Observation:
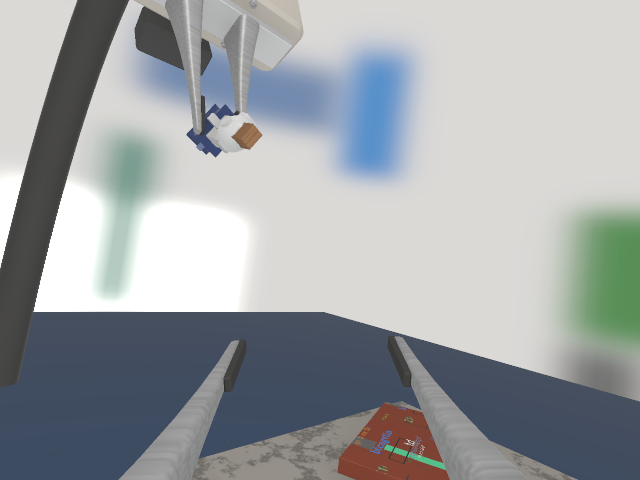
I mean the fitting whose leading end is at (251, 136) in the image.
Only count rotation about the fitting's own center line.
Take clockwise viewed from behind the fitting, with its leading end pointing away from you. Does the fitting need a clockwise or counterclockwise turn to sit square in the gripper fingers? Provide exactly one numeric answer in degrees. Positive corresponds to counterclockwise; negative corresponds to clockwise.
-27
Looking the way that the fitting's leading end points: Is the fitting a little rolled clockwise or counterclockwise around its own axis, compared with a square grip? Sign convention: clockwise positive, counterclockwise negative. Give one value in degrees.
-27
